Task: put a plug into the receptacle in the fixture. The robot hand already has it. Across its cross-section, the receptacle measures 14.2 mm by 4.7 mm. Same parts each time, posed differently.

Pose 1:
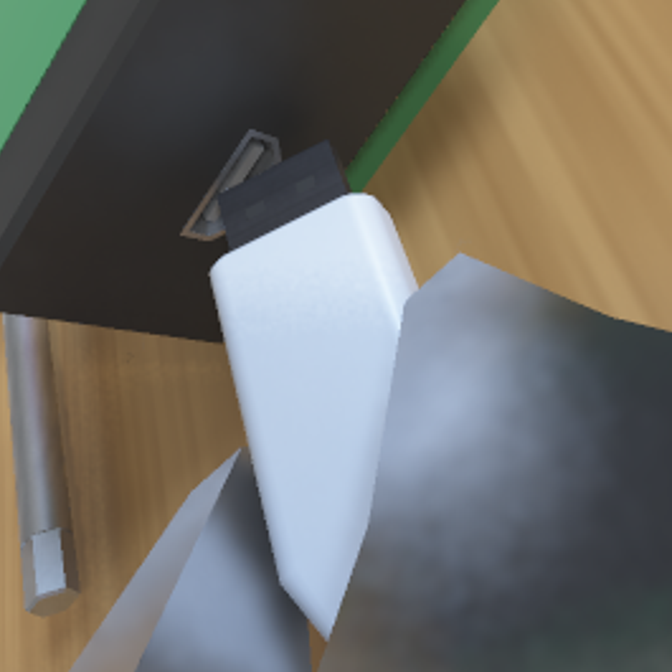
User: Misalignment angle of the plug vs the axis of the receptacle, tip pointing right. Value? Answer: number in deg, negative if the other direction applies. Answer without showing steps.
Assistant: 8
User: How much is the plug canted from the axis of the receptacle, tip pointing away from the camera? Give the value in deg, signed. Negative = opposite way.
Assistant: -12
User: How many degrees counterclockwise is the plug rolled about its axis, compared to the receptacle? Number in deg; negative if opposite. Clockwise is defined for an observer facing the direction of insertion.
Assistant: -27
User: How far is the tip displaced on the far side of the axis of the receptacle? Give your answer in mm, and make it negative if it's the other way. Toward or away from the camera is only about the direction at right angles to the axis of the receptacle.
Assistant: -1.7
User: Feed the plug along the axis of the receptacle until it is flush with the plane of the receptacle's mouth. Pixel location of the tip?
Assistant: (271, 159)

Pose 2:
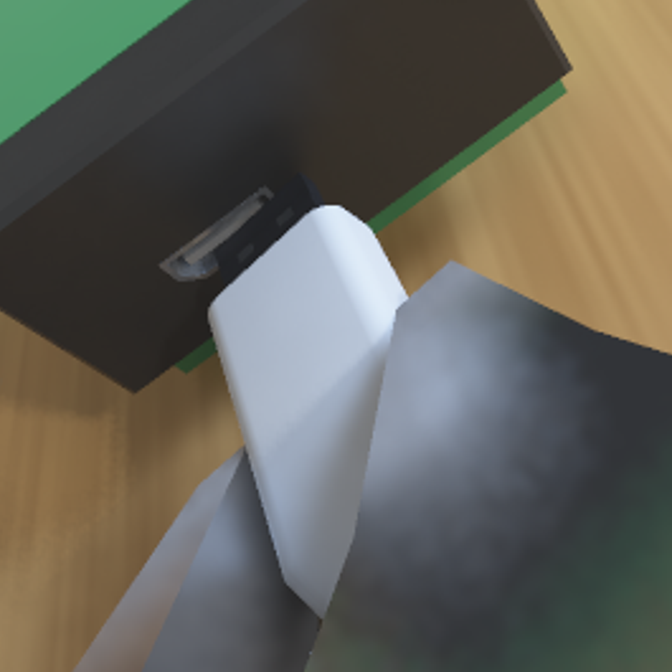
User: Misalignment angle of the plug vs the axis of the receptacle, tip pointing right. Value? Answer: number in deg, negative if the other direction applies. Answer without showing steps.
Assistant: 0
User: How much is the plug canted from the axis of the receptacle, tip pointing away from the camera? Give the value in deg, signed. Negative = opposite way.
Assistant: 0
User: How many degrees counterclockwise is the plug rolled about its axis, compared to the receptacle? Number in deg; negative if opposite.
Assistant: 8
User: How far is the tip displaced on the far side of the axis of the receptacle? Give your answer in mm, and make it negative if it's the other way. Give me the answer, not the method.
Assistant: -2.2
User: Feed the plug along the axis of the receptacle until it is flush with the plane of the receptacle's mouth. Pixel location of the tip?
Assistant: (264, 209)
